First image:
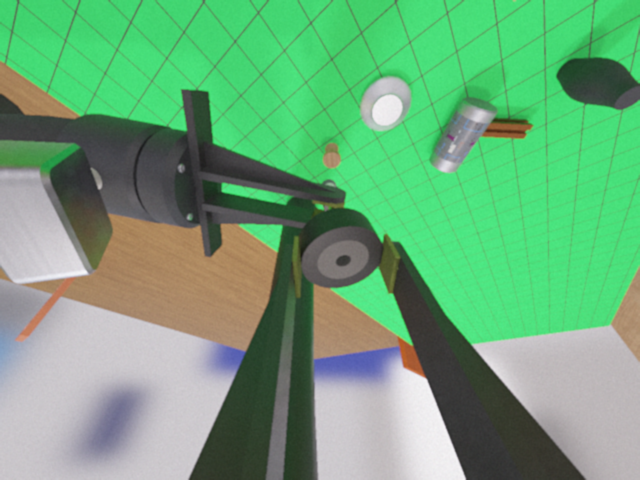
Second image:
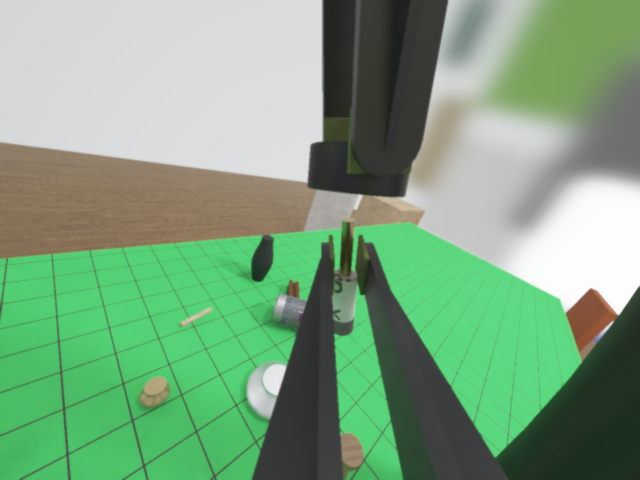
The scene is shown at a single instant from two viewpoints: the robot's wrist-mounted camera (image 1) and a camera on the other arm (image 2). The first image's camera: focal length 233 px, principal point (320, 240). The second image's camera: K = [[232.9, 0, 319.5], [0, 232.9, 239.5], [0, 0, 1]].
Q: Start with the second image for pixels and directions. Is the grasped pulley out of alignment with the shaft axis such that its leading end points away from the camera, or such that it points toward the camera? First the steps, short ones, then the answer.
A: If it were straight, the grasped pulley would be seen about 78° from end-on
It's seen about 88° from end-on
Its back end leans 88 - 78 = 10° away from the camera, so its leading end points toward the camera
So: Toward
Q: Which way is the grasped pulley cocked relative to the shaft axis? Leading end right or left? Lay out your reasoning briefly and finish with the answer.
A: Leading end at (355, 192)
10 mm back along its center line: (357, 170)
If it were straight, that would be at (356, 170)
The difference has a component of 1.3 px right
At about 2.22 px/mm, that's 1.3 / 2.22 = 0.6 mm
Its back end leans asin(0.6 / 10) = 3° that way, so its leading end points left
So: Left
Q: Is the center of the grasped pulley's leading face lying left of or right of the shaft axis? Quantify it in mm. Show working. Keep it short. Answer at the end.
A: Leading end at (355, 192), shaft at (348, 219)
Gap along the axis ≈ 13.7 mm
Pushed straight on, it lands at (352, 220)
Its miss has a component of 4.3 px right
Scale that way ≈ 2.04 px/mm
Offset = 4.3 / 2.04 = 2.1 mm
So: Right, 2.1 mm
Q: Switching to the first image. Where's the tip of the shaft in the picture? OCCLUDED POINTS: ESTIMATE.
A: (335, 225)
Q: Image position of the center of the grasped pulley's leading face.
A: (335, 239)
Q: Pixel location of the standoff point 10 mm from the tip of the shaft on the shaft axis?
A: (336, 233)
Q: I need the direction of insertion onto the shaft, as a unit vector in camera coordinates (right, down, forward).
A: [-0.03, -0.55, 0.84]
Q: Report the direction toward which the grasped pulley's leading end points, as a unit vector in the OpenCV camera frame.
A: [-0.17, -0.62, 0.76]
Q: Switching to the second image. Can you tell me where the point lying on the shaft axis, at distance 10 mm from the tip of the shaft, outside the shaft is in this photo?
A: (349, 199)
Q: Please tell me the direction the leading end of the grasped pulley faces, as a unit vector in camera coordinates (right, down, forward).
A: [-0.09, 0.96, 0.25]
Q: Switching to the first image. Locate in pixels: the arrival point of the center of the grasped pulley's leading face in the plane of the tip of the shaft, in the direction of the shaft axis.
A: (333, 227)
